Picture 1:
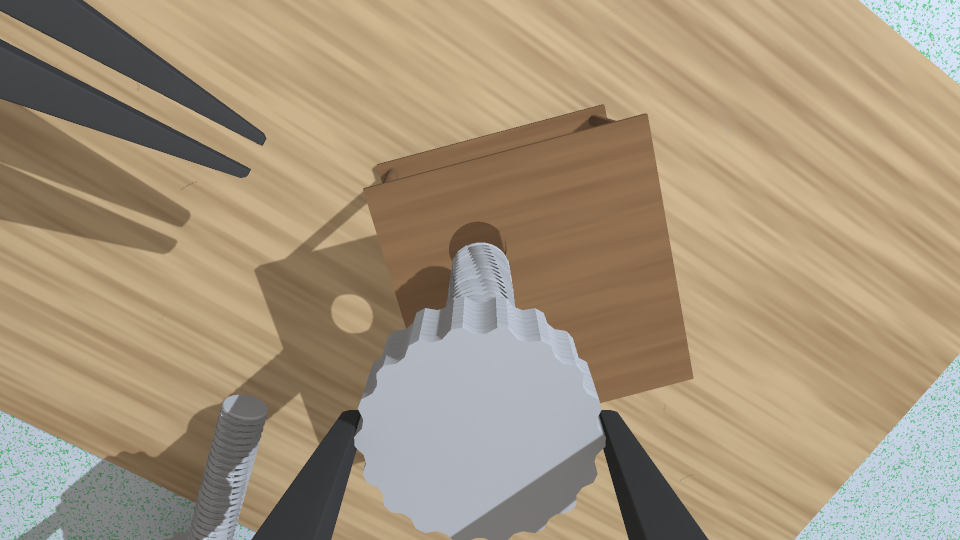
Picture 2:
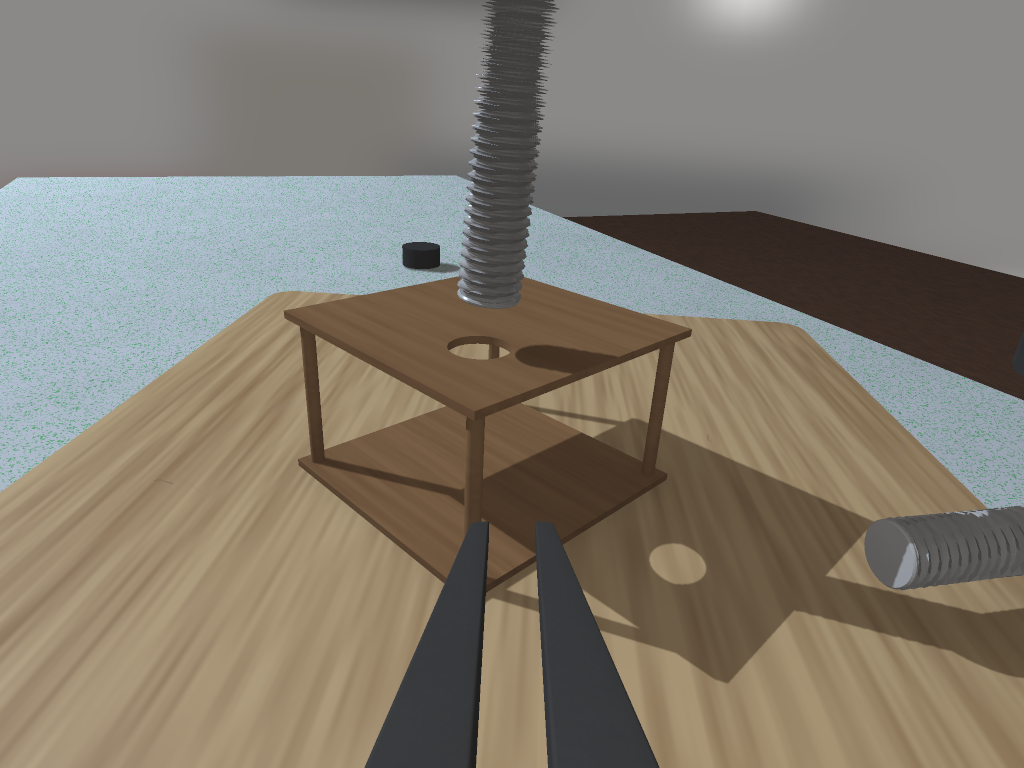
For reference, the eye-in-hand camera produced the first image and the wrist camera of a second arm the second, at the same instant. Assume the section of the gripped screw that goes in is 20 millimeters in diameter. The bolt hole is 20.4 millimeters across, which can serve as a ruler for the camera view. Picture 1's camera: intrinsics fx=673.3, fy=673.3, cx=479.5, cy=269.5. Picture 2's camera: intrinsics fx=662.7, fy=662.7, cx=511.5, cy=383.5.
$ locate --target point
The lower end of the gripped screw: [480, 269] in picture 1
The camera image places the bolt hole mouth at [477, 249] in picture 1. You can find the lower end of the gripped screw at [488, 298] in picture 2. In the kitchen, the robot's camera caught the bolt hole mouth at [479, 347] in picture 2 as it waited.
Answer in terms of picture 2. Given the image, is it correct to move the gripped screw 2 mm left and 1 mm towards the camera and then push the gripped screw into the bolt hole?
Not yet. Tilt the gripped screw's back end 4.0° left and 2.4° away from the camera, pivoting on its tip. Then make that move, and slide it straight in.
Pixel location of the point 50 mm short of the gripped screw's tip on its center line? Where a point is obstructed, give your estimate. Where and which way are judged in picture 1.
[480, 331]
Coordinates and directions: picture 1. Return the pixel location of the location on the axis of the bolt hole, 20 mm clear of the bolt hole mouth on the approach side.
[481, 265]
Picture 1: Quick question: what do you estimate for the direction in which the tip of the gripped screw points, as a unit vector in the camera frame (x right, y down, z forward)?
[0.00, -0.33, 0.94]
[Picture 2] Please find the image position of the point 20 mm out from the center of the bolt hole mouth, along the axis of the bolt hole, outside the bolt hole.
[481, 285]
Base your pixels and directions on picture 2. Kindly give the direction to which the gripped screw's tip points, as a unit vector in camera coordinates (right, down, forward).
[-0.12, 0.89, 0.44]
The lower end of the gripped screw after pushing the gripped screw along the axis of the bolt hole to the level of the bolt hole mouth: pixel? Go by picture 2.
[486, 346]
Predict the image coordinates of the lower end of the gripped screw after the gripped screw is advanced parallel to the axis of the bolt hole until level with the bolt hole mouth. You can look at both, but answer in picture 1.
[477, 256]
